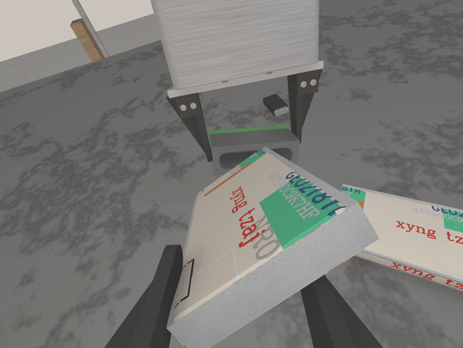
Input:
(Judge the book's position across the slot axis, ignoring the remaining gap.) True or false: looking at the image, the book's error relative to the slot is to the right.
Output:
False
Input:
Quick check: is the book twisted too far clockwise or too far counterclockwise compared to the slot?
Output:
counterclockwise
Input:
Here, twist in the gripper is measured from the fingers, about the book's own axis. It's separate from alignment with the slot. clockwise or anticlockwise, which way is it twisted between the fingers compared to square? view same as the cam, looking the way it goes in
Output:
anticlockwise
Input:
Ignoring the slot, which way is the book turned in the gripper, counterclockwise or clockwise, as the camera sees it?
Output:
It's turned counterclockwise in the gripper.
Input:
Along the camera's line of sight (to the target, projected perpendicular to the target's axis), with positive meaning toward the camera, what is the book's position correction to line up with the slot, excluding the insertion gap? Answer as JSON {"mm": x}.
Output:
{"mm": -8.9}
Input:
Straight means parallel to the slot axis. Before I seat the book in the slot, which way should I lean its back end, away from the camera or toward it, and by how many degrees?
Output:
Away from the camera, by 17 degrees.
